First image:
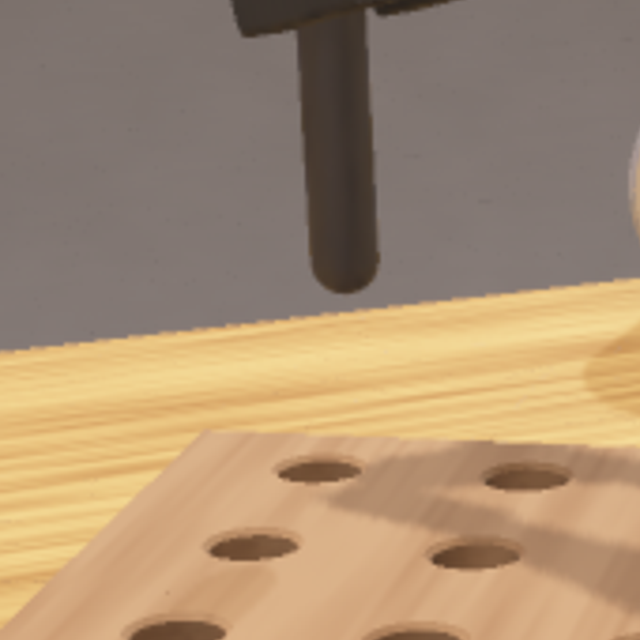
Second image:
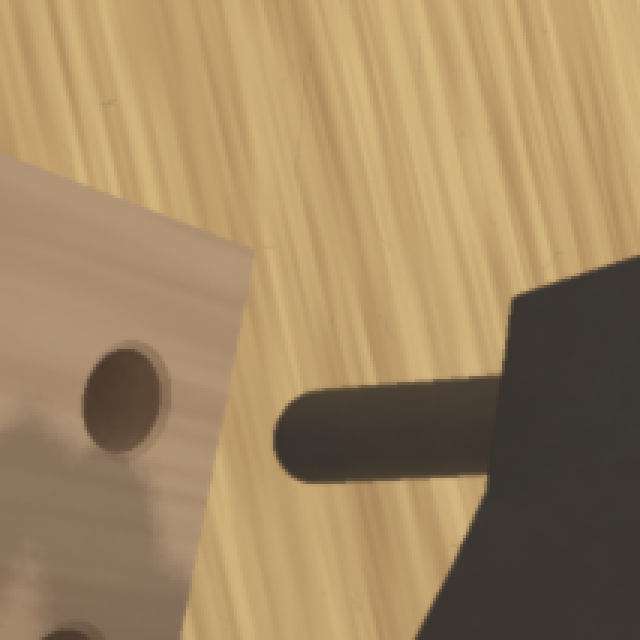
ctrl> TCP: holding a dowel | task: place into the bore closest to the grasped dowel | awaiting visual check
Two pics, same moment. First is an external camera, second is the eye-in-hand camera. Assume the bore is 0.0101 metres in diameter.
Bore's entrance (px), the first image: (319, 468)
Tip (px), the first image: (346, 293)
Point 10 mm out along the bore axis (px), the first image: (316, 391)
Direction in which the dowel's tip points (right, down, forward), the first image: [0.00, 0.97, 0.26]
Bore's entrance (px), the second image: (127, 399)
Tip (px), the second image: (284, 438)
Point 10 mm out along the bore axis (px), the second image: (199, 394)
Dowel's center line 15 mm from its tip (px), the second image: (416, 429)
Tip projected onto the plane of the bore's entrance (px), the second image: (111, 446)
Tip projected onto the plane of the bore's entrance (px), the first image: (355, 471)

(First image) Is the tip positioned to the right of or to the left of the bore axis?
Right

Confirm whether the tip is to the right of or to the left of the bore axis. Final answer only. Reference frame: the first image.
Right

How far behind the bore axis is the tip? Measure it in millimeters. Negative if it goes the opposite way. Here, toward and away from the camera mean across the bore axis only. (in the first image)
-2.0

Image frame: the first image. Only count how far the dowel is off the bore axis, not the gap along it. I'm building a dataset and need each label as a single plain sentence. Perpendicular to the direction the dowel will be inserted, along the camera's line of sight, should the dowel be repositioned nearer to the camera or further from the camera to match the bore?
It should be repositioned further from the camera.

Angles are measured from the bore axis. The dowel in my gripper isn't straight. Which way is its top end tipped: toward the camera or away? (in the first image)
Away from the camera.

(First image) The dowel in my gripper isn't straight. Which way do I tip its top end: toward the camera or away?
Toward the camera.
